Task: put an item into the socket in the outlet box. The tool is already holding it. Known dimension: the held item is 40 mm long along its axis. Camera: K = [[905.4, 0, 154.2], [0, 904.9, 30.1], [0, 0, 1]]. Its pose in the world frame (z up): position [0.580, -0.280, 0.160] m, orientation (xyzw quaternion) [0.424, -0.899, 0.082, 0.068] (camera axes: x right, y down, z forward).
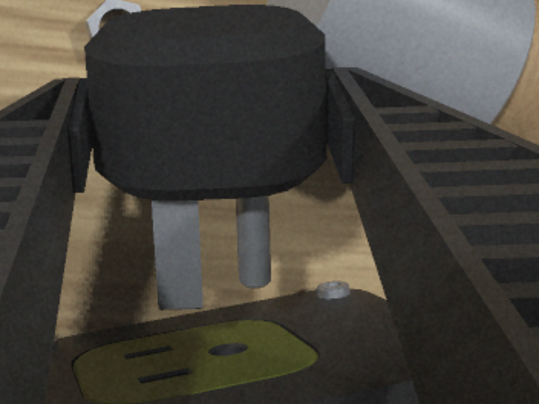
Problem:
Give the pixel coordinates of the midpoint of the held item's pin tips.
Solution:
(215, 283)

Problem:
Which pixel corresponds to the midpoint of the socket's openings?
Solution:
(190, 356)

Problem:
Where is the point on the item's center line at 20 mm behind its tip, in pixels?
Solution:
(209, 156)

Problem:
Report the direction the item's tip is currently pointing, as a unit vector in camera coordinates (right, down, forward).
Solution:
[0.06, 0.97, 0.24]

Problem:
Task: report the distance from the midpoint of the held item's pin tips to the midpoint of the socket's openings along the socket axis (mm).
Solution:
10

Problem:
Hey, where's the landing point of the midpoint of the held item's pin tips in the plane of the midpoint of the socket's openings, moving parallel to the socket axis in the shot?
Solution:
(224, 354)

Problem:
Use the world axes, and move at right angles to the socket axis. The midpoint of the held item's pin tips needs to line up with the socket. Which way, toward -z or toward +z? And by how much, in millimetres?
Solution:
2 mm -z

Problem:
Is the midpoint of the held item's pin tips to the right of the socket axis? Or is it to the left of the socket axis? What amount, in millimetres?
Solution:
5 mm right

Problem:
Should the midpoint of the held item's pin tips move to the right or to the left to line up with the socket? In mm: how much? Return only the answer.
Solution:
5 mm left

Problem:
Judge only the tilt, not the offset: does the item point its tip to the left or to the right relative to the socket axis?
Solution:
Left

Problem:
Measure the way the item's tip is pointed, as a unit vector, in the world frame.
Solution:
[-0.80, 0.52, -0.31]

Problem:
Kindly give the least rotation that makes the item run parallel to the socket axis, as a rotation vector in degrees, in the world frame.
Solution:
[10, 15, 1]

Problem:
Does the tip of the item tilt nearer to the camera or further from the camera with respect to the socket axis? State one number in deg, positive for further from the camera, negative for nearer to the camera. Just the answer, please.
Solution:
+17

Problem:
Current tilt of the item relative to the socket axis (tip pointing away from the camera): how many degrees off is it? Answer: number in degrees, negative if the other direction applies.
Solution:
+17

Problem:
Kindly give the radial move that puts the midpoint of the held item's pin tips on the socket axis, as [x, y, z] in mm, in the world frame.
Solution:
[2.6, 4.1, -2.0]

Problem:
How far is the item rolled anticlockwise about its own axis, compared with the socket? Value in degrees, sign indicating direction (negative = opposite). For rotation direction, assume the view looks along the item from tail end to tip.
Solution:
-14

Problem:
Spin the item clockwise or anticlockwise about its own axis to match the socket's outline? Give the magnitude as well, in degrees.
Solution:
14° anticlockwise
